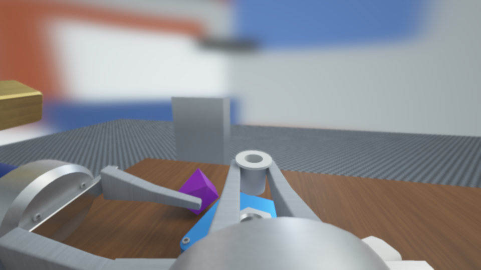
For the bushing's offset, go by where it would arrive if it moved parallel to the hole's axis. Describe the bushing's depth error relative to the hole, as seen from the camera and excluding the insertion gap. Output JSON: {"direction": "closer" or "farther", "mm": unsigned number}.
{"direction": "farther", "mm": 7.2}
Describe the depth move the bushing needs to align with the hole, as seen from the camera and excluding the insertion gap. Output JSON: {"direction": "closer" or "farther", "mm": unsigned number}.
{"direction": "closer", "mm": 7.2}
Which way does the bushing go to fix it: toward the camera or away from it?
Toward the camera, 7.2 mm.
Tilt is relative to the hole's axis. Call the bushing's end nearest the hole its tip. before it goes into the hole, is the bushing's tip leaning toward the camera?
no
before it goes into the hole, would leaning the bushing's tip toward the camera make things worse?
no
